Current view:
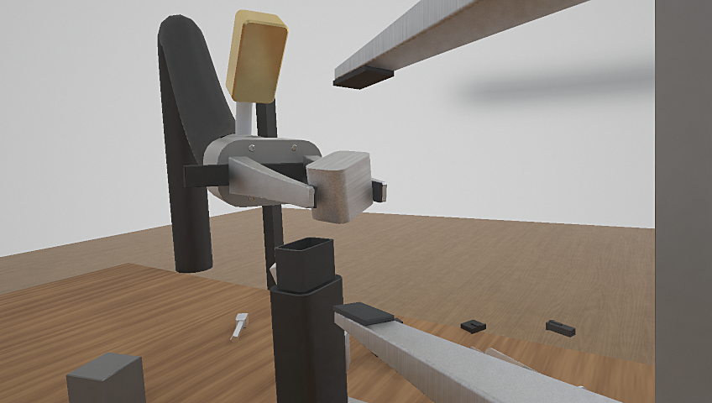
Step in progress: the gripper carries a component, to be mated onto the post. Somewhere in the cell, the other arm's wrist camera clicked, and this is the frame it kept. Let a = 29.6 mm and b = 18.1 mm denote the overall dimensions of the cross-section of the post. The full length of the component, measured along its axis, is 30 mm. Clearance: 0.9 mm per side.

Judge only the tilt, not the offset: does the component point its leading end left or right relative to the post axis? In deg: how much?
Right, 4°
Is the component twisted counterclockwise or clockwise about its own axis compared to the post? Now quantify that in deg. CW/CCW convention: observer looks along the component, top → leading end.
0°
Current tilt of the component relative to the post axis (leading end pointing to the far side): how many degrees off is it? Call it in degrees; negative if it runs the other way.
14
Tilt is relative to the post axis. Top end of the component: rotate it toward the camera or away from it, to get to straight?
Away
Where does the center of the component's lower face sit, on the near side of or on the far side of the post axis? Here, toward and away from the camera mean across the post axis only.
Far side
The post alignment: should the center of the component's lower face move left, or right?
Left
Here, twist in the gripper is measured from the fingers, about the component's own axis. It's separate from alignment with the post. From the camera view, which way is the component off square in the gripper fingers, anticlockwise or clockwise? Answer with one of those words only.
anticlockwise
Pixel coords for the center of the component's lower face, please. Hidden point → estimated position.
(343, 210)
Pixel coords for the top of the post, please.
(305, 243)
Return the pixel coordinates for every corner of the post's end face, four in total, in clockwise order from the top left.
(272, 248), (308, 236), (335, 239), (300, 251)
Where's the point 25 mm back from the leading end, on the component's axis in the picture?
(339, 168)
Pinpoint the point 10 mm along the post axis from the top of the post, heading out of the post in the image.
(304, 224)
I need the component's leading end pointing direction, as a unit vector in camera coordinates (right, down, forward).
[0.08, 0.93, 0.35]
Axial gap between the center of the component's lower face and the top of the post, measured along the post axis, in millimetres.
12.9 mm
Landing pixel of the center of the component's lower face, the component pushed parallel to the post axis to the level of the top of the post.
(344, 232)
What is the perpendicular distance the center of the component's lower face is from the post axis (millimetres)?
32.9 mm
